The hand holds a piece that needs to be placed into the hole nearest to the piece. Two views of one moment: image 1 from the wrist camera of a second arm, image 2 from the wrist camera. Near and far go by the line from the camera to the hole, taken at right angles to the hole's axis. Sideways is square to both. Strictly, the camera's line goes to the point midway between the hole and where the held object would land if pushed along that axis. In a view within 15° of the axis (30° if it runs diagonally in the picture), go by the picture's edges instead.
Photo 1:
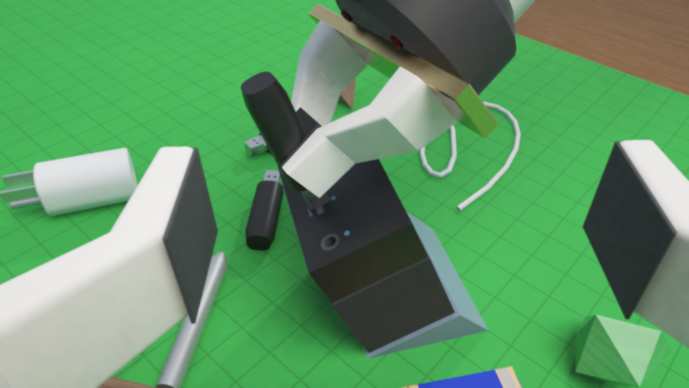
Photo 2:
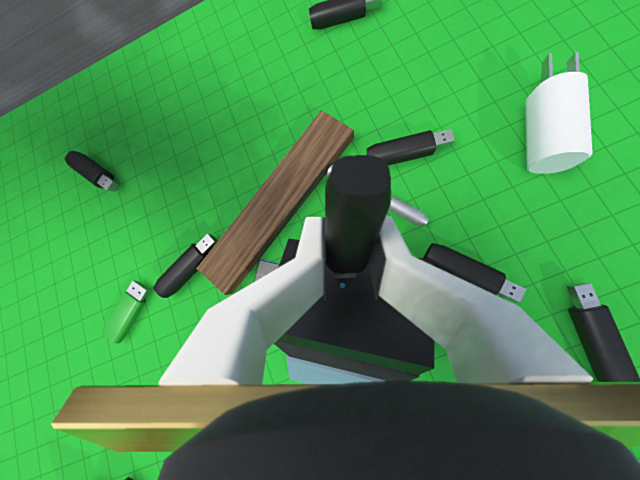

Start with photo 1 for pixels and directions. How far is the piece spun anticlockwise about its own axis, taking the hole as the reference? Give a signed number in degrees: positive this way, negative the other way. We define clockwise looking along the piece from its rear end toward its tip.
13
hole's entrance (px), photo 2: (345, 270)
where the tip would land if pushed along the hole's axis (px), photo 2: (344, 272)
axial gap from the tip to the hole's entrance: 3.1 mm
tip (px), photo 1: (317, 200)
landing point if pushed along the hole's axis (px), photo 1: (320, 205)
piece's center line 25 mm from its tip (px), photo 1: (291, 150)
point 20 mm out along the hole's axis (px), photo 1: (295, 172)

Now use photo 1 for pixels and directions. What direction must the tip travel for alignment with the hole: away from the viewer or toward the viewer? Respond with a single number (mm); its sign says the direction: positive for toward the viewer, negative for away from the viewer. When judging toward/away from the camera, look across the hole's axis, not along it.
-0.6
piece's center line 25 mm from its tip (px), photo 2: (349, 238)

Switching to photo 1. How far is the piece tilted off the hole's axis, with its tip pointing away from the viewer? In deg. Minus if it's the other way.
-5

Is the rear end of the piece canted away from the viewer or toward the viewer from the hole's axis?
away

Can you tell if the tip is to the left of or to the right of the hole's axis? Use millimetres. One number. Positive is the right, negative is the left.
1.1

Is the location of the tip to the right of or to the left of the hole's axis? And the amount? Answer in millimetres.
1.1 mm right
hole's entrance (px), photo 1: (317, 206)
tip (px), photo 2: (344, 269)

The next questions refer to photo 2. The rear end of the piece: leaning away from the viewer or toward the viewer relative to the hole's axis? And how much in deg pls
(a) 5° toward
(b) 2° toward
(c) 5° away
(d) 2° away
a
